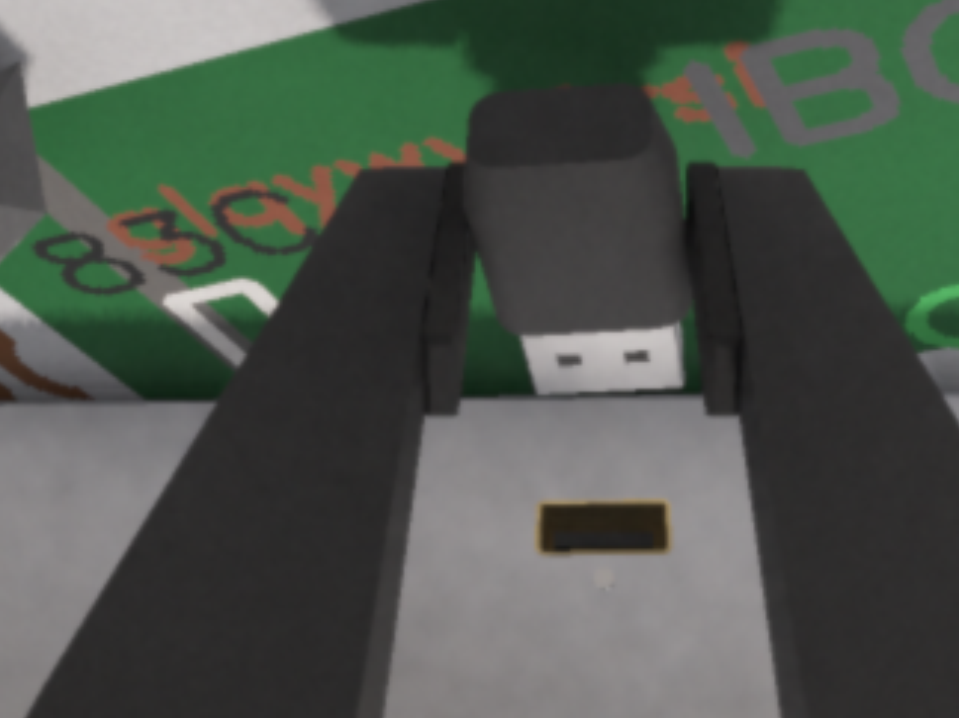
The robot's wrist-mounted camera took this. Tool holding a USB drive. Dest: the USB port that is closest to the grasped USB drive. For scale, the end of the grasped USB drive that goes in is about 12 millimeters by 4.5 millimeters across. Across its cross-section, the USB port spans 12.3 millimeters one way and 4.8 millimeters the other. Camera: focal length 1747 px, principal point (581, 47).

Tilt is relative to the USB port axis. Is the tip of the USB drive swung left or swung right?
It's swung right.
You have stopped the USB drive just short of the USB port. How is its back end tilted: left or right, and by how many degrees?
Left, 5°
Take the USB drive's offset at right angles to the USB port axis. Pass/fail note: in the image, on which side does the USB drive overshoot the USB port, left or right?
Right
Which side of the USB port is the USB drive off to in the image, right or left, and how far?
Right, 1 mm
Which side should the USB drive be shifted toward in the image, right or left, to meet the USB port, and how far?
Left, 1 mm
